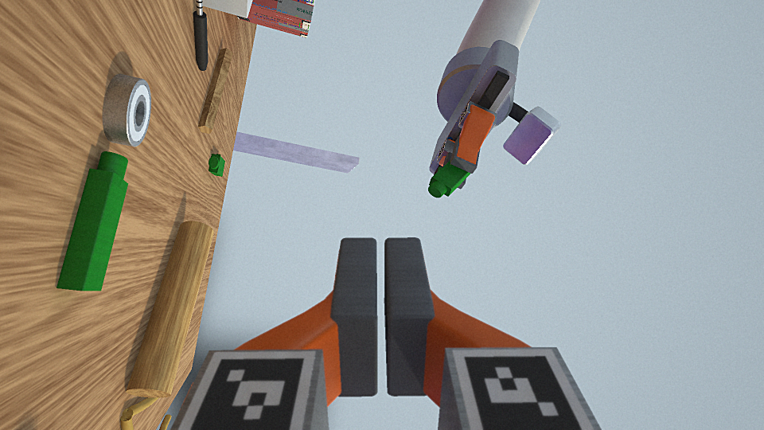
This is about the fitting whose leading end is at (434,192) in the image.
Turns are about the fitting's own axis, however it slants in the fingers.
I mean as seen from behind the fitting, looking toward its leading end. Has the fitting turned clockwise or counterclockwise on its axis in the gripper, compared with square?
Clockwise
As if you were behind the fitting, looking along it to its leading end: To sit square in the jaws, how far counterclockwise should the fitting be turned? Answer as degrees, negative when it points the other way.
10
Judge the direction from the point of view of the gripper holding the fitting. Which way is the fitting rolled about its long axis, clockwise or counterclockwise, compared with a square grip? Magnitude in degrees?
Clockwise, 10°
